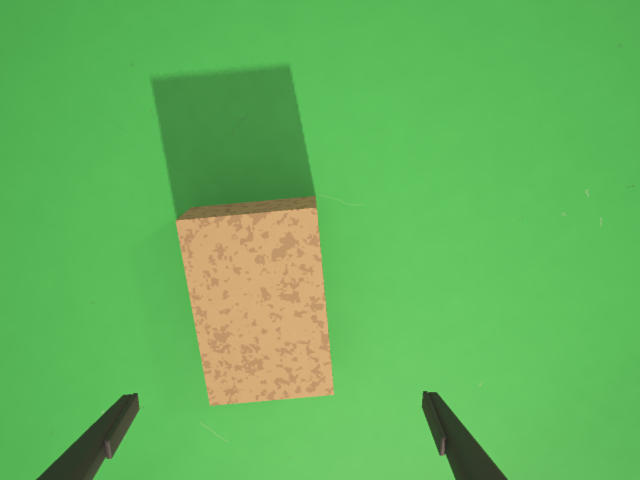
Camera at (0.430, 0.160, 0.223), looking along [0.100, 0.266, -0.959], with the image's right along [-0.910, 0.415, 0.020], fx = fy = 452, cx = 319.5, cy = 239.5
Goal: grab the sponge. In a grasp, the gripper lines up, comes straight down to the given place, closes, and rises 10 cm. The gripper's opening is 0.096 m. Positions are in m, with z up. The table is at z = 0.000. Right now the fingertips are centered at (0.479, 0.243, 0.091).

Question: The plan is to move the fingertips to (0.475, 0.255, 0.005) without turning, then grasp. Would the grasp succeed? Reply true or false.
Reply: false

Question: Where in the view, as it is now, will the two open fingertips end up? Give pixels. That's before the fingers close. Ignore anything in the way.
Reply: (217, 315) and (399, 314)

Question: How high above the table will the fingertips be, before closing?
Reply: 0.005 m
